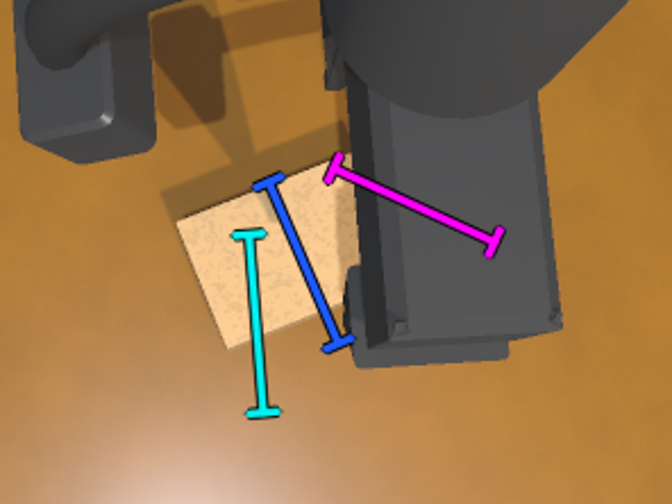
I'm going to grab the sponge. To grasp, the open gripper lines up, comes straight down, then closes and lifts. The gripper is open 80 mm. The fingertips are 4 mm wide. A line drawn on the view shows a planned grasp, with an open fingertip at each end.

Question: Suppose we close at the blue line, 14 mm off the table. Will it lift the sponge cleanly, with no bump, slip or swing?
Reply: Yes.
